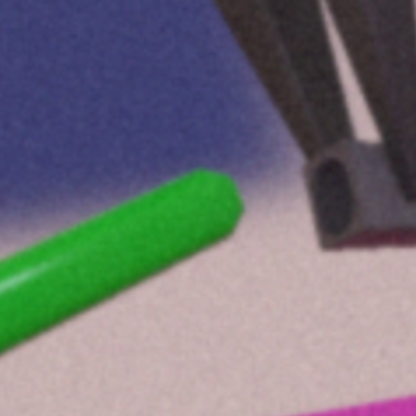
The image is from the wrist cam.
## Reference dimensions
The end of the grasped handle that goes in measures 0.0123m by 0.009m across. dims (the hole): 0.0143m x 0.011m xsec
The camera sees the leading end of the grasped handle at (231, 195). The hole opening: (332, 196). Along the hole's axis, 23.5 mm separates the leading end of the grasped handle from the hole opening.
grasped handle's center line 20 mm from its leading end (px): (131, 244)
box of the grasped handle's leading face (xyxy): [218, 174, 244, 216]
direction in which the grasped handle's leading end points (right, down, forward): [0.70, -0.46, 0.55]
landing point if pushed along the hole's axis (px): (340, 195)
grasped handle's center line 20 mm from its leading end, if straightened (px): (121, 195)

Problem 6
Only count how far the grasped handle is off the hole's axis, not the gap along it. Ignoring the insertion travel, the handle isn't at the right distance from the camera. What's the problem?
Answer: It's too close to the camera.

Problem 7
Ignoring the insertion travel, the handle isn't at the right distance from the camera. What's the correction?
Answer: Move it farther from the camera.

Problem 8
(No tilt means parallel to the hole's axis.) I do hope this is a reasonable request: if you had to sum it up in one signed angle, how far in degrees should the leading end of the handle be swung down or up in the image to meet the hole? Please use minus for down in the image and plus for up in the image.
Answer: -22°

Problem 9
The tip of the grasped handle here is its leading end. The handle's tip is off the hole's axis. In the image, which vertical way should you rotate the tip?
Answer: Down

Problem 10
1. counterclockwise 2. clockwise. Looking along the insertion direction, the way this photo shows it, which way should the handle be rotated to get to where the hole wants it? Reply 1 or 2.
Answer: 1

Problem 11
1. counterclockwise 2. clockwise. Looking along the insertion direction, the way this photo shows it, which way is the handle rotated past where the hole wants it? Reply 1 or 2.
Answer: 2

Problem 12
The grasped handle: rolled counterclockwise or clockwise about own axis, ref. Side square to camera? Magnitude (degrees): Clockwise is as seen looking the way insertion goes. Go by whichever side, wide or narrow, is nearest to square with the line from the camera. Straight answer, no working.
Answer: 9° clockwise

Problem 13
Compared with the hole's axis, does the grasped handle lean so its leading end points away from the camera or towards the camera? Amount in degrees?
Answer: 1° towards
